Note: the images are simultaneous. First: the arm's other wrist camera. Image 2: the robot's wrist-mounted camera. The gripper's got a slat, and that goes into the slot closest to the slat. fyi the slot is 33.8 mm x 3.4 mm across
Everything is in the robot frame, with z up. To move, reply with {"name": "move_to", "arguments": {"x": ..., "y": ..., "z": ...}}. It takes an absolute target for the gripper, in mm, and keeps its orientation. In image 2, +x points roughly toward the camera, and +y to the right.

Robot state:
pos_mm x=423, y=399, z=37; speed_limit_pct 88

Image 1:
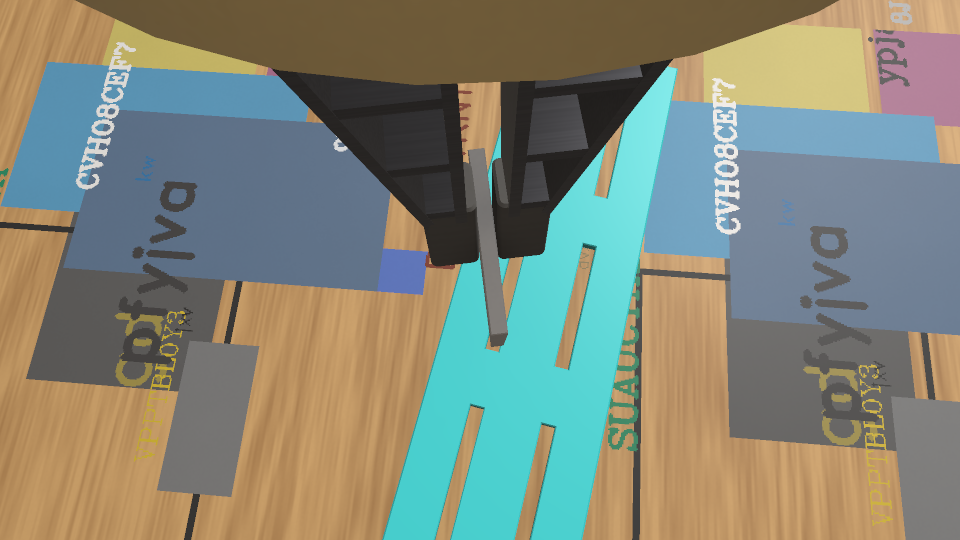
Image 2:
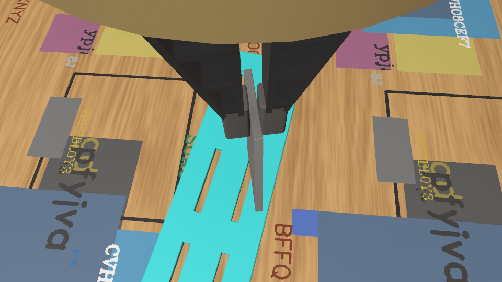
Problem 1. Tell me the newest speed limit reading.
88%
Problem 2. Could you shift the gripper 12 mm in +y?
{"name": "move_to", "arguments": {"x": 423, "y": 411, "z": 37}}
